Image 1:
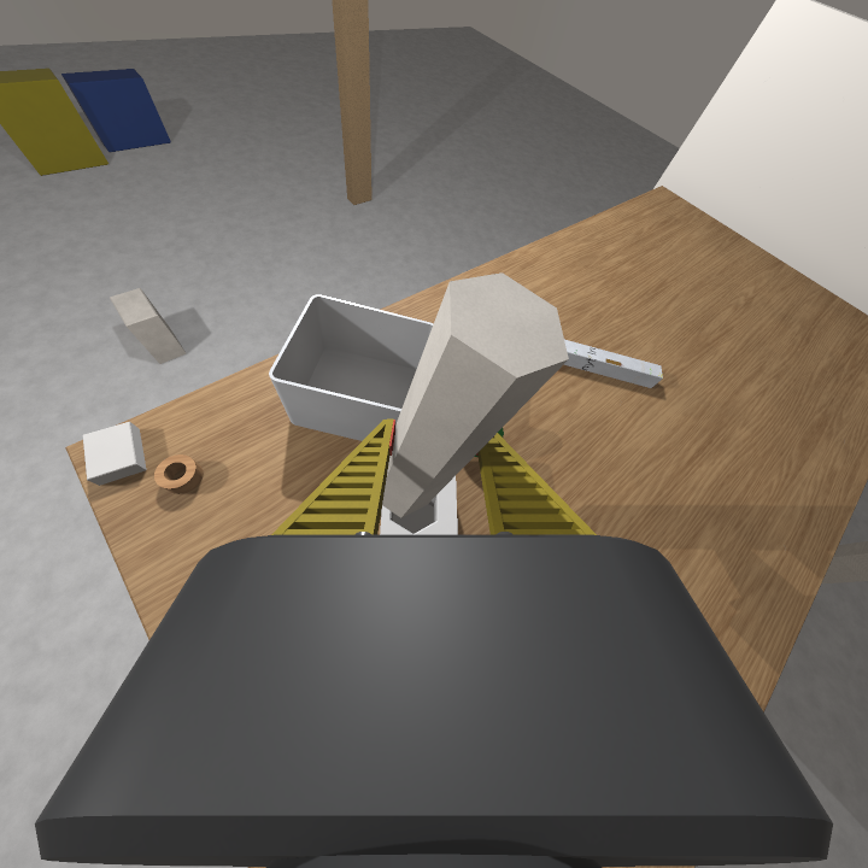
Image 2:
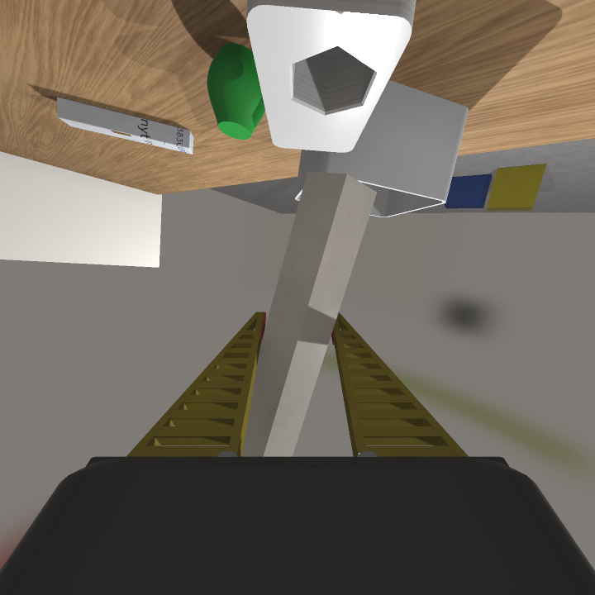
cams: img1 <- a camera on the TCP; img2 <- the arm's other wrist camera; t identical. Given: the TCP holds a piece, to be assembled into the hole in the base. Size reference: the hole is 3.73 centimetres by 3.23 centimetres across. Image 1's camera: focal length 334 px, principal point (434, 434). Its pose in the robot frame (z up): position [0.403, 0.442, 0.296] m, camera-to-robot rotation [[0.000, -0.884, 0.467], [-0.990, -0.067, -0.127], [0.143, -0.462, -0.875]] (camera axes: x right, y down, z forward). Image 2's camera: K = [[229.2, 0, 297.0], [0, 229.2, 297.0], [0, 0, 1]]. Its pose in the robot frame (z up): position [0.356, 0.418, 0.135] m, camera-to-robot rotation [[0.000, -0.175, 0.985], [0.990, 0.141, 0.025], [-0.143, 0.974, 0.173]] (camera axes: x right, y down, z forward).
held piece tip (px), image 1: (402, 488)
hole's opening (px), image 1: (414, 506)
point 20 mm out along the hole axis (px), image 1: (414, 498)
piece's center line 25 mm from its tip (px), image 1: (411, 474)
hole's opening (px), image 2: (330, 87)
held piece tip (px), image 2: (338, 188)
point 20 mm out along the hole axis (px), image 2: (325, 138)
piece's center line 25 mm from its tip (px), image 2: (323, 241)
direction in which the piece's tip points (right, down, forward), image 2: [0.27, -0.95, -0.16]
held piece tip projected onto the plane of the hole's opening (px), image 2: (348, 89)
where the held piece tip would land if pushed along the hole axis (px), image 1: (403, 506)

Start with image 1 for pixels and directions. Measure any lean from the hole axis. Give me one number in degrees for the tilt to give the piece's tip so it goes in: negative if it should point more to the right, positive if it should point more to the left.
-12°

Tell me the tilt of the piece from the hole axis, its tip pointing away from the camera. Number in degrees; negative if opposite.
1

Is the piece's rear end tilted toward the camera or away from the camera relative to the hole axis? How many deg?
1 deg toward
